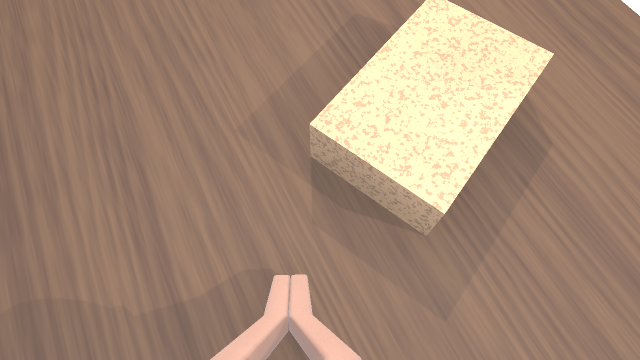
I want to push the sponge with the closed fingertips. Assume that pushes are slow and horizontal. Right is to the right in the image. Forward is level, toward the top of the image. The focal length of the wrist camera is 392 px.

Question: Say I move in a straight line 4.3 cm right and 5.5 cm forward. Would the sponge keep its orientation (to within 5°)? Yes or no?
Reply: Yes

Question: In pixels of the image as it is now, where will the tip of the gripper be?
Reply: (388, 161)

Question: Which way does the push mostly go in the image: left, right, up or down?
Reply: up

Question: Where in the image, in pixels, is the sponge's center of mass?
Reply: (429, 106)

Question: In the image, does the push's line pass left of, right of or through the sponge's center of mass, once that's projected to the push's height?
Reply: Through it
